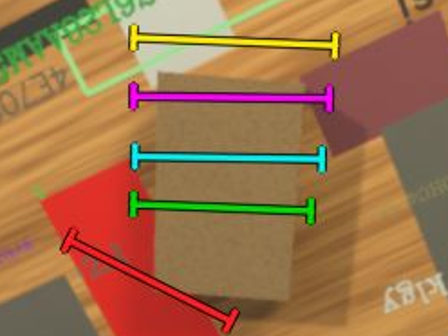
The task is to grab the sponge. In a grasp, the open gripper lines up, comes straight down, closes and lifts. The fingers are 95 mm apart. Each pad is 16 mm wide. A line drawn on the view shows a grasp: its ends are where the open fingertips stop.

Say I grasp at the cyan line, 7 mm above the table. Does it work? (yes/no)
yes
